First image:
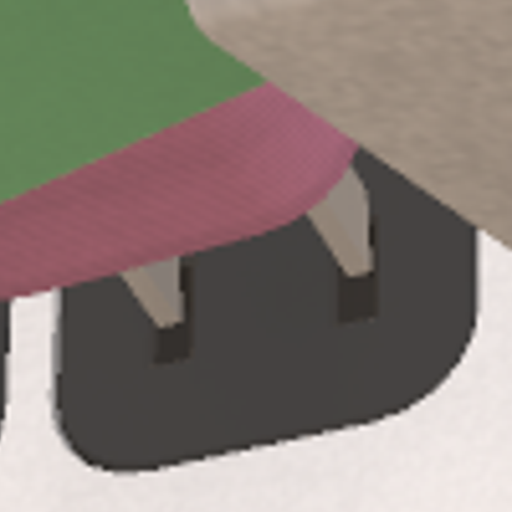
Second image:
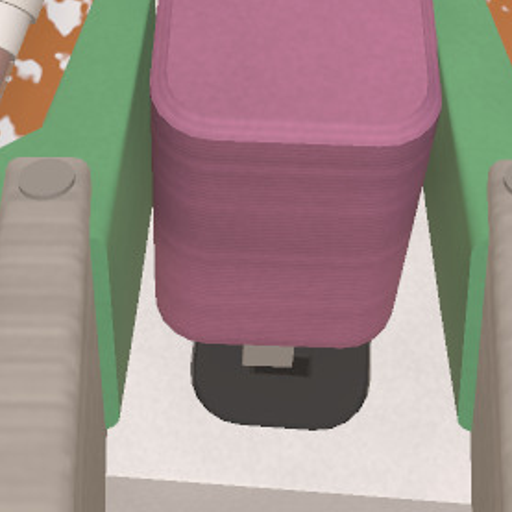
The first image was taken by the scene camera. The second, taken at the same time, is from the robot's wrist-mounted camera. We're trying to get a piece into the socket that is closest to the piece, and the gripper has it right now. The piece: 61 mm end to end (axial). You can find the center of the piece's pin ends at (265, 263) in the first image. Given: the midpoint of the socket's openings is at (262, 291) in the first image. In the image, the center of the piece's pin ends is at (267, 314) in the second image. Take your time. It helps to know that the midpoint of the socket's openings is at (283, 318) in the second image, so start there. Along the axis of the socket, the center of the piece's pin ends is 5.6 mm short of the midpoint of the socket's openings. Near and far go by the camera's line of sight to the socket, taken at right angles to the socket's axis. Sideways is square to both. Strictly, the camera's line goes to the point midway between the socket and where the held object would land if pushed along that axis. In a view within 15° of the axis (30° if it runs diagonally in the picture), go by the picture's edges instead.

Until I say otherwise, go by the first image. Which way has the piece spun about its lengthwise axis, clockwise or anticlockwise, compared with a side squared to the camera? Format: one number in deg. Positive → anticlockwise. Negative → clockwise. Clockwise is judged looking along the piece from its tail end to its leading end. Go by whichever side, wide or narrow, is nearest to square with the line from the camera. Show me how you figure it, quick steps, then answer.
Across its leading end, its midline runs from (160, 291) to (371, 234)
Square to the camera, that would run from (170, 325) to (359, 200)
So it's rolled about 24° clockwise
Answer: -24
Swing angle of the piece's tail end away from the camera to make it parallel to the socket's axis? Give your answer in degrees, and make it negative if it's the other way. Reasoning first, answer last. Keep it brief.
Leading end at (265, 263)
10 mm back along its center line: (203, 170)
If it were straight, that would be at (201, 175)
The difference has a component of 2.5 px further from the camera
At about 12.15 px/mm, that's 2.5 / 12.15 = 0.2 mm
Its tail end leans asin(0.2 / 10) = 1° that way, so its leading end points nearer to the camera
Answer: -1
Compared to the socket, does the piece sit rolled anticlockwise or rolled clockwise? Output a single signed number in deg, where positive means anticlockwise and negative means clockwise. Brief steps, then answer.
Across its leading end, its midline runs from (160, 291) to (371, 234)
Matched to the socket, that would run from (160, 286) to (371, 239)
So it's rolled about 3° anticlockwise
Answer: 3
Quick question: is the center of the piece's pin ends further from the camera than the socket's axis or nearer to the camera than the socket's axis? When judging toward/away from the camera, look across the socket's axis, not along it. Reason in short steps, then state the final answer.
The first image: leading end at (265, 263), socket at (262, 291)
The second image: leading end at (267, 314), socket at (283, 318)
Let g be the gap along the axis, d the offset away from the first image's camera, and s the offset to the right in the first image
s ≈ 1.2 mm
In the first image it looks 1.3 mm out along the axis: 0.66 g + 0.76 d = 1.3
In the second image it looks -2.1 mm across the axis (right is positive): 0.88 d + 0.48 s = -2.1
Solving: g = 5.5 mm, d = -3.0 mm
Answer: nearer
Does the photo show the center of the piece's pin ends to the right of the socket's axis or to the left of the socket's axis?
right
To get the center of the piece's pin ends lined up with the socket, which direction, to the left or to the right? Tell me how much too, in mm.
left, 1.2 mm
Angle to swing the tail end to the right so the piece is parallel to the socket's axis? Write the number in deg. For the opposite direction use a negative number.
-2
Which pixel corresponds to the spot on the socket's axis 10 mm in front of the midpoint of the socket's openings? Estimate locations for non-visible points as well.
(199, 206)
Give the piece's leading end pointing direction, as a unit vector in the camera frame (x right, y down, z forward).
[0.32, 0.53, 0.79]
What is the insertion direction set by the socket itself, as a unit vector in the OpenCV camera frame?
[0.33, 0.50, 0.80]
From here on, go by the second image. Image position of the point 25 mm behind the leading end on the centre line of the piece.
(277, 213)
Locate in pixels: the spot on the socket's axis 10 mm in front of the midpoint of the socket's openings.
(285, 280)
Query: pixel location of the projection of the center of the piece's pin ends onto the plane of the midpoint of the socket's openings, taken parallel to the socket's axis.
(266, 335)
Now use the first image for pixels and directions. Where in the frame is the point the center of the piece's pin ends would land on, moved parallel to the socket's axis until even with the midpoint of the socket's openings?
(299, 310)
